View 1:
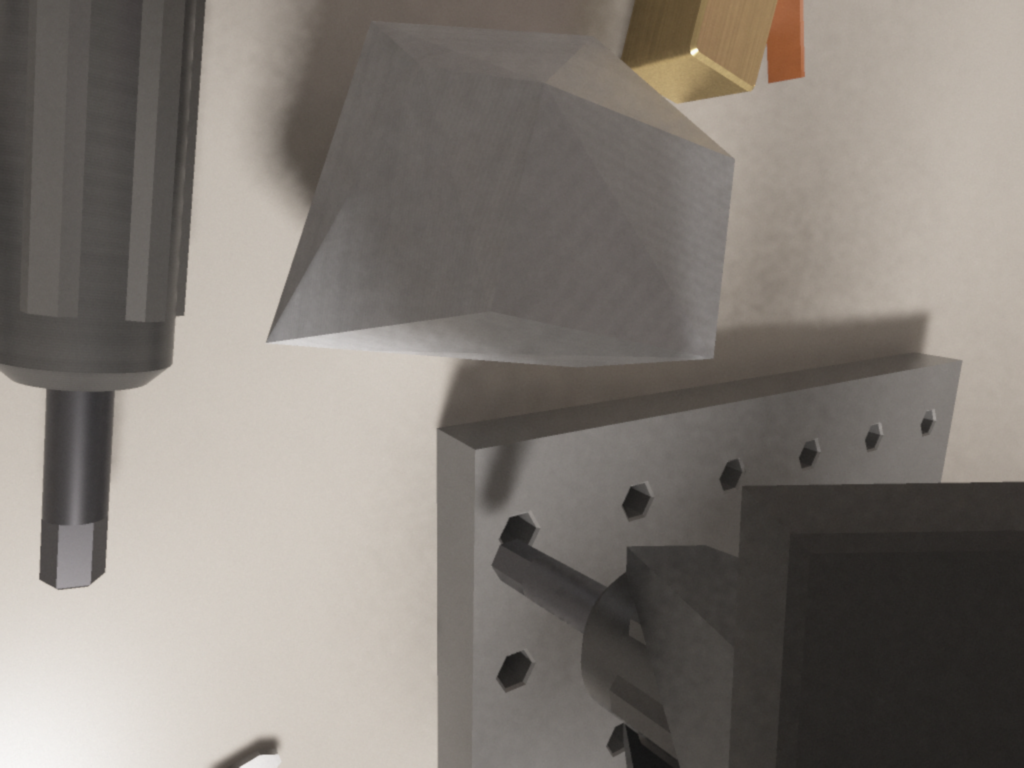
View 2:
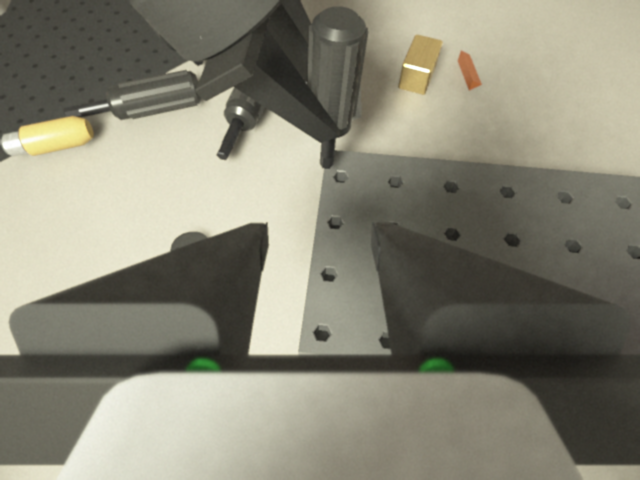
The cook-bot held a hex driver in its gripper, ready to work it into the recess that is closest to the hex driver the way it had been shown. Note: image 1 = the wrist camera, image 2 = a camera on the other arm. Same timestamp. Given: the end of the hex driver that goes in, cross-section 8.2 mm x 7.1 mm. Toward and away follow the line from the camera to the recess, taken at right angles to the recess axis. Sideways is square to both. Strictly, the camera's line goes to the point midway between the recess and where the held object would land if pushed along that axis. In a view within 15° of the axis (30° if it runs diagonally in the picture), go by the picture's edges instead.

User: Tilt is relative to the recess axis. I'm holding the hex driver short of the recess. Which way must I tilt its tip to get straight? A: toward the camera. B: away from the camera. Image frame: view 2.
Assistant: B
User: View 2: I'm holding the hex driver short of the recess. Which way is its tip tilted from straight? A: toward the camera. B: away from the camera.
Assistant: A
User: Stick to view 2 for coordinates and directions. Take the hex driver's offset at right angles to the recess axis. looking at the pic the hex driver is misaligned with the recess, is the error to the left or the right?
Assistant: to the left
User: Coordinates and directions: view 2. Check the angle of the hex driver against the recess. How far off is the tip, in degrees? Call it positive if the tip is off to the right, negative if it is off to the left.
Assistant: -3.2°
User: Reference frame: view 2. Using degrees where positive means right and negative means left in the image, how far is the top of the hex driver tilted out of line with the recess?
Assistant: 3.2°
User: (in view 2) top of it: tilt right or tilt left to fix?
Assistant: left
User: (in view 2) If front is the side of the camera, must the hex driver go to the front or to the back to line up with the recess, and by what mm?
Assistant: To the front, 1.6 mm.
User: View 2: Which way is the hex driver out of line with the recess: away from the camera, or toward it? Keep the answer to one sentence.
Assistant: It is out of line away from the camera.
